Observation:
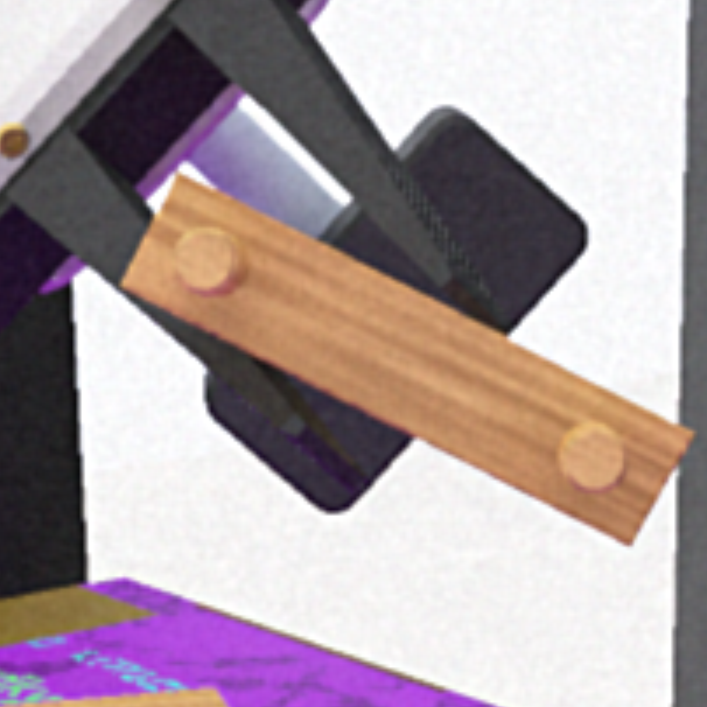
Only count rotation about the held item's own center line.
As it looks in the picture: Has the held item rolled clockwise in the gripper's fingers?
no
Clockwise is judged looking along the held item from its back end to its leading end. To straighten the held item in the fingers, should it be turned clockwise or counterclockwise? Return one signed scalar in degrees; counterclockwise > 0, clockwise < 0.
17.3
